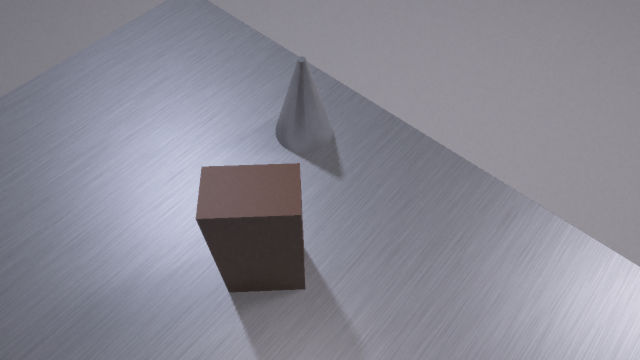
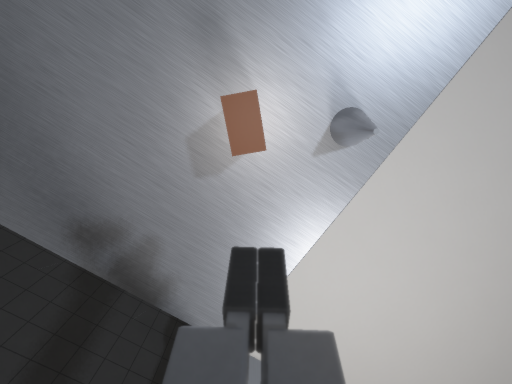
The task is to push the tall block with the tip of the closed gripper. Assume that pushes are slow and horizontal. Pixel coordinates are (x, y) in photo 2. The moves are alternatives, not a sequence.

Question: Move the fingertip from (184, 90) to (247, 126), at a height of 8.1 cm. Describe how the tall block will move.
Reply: It starts to tip over.

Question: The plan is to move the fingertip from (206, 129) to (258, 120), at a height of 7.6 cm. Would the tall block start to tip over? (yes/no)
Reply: yes
